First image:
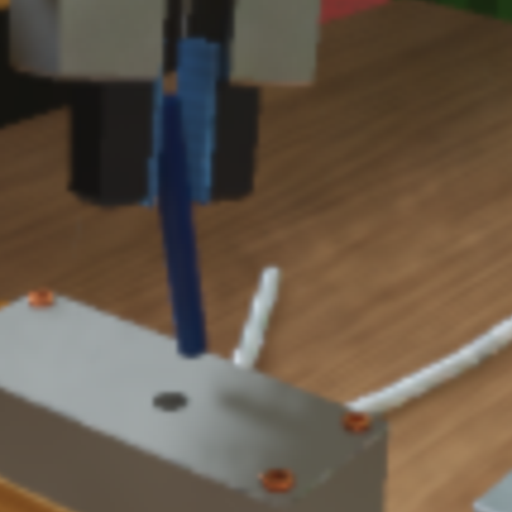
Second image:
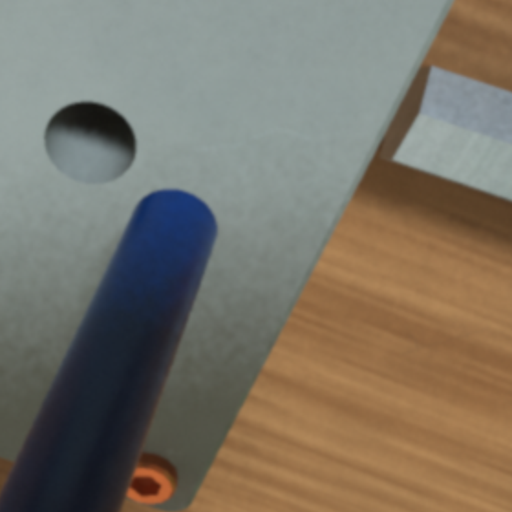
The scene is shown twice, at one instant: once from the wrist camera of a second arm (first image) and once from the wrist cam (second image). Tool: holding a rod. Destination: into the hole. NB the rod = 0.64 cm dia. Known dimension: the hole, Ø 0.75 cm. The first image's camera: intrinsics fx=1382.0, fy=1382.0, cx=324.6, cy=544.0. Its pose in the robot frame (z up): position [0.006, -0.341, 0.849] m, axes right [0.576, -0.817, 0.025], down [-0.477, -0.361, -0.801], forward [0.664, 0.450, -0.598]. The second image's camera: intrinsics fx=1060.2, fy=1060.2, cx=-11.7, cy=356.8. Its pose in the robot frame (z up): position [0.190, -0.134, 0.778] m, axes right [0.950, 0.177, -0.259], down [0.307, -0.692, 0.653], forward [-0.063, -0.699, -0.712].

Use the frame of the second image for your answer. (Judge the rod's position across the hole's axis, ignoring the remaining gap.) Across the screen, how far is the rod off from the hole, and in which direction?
8 mm to the right

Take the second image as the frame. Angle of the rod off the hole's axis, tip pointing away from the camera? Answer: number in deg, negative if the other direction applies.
1

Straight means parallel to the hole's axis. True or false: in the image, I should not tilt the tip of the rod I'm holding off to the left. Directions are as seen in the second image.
False
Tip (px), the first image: [193, 349]
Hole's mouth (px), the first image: [170, 401]
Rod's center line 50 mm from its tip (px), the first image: [163, 111]
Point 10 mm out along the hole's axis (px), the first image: [168, 357]
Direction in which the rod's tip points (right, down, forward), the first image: [0.04, 0.76, 0.65]
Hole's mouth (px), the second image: [89, 144]
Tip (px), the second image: [173, 227]
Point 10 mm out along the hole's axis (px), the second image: [63, 213]
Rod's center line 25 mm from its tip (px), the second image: [79, 456]
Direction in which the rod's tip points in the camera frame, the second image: [0.34, -0.61, 0.72]
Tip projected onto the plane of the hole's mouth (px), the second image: [187, 169]
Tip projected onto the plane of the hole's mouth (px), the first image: [194, 384]

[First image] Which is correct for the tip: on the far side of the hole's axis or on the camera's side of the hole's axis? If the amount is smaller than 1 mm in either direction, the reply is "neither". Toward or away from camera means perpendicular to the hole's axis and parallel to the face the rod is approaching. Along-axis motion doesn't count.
Far side

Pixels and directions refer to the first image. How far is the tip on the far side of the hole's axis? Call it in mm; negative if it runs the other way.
6
